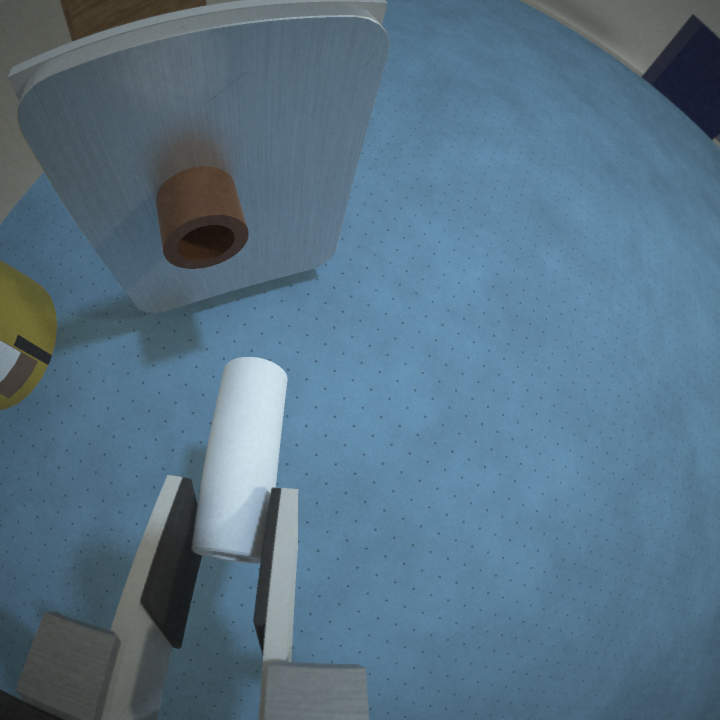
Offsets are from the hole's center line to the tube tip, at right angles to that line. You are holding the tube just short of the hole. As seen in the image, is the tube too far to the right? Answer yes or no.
Yes

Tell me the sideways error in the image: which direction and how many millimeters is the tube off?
Right, 3.5 mm

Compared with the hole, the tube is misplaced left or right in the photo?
Right

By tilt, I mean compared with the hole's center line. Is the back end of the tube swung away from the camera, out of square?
No

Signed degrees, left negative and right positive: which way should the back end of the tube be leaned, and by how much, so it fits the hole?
+23°

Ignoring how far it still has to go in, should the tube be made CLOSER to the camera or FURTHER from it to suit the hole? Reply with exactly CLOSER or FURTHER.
CLOSER

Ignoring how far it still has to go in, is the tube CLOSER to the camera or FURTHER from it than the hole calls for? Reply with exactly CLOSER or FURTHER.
FURTHER
